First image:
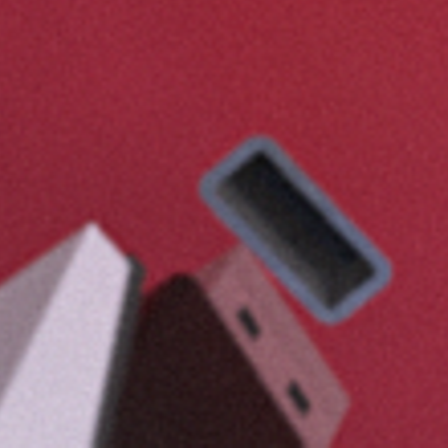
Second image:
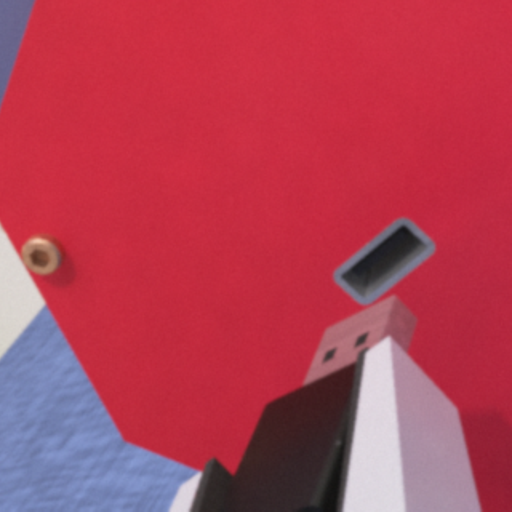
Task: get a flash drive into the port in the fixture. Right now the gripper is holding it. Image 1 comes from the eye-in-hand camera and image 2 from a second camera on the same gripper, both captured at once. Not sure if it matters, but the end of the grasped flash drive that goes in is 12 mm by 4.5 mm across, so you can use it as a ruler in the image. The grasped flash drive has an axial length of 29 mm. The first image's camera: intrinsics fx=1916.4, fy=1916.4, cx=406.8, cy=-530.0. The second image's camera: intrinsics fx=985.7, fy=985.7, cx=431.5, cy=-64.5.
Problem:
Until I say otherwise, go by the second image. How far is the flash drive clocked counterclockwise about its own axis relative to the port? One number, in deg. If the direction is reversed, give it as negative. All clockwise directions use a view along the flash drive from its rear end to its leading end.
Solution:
-5
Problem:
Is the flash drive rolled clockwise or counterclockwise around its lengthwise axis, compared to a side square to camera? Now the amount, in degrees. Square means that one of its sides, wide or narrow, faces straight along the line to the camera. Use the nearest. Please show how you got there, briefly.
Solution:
Across its leading end, its midline runs from (359, 310) to (383, 335)
Square to the camera, that would run from (354, 316) to (388, 330)
So it's rolled about 33° clockwise
So: Clockwise, 33 degrees
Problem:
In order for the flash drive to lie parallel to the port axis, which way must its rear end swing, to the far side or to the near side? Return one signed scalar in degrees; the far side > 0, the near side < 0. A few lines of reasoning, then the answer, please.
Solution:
Leading end at (371, 323)
20 mm back along its center line: (318, 469)
If it were straight, that would be at (345, 451)
The difference has a component of 26.2 px to the far side
At about 7.71 px/mm, that's 26.2 / 7.71 = 3.4 mm
Its rear end leans asin(3.4 / 20) = 10° that way, so its leading end points to the near side
So: -10
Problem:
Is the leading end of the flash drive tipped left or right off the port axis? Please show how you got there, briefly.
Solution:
Leading end at (371, 323)
20 mm back along its center line: (318, 469)
If it were straight, that would be at (345, 451)
The difference has a component of 23.8 px left
At about 9.67 px/mm, that's 23.8 / 9.67 = 2.5 mm
Its rear end leans asin(2.5 / 20) = 7° that way, so its leading end points right
So: Right
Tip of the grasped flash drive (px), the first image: (270, 338)
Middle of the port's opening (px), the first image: (295, 230)
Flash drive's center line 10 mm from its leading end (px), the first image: (223, 413)
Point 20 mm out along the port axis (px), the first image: (253, 413)
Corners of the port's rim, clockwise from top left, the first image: (211, 188), (260, 147), (379, 271), (329, 311)
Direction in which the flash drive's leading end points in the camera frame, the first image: [0.21, 0.00, 0.98]
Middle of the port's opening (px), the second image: (383, 261)
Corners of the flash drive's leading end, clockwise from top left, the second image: (325, 328), (395, 293), (419, 318), (348, 352)
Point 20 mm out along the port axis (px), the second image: (362, 366)
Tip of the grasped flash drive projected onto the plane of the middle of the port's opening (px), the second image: (383, 261)
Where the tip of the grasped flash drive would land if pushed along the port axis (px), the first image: (295, 230)
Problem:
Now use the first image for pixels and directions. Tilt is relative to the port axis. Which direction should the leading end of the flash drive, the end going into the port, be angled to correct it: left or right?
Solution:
left
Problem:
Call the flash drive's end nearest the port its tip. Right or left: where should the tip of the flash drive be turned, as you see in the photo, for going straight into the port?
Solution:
left
